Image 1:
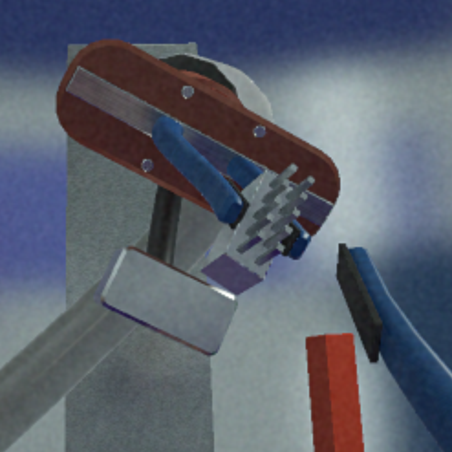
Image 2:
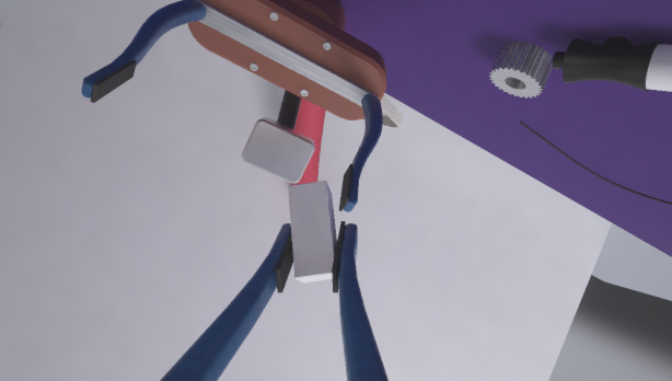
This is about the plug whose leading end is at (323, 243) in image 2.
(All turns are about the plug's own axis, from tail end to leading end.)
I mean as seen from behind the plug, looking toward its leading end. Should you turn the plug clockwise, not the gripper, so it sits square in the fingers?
yes

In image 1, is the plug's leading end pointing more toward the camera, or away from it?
toward

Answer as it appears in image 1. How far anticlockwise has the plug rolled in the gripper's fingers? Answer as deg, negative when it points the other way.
-8.0

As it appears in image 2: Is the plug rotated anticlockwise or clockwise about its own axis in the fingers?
anticlockwise
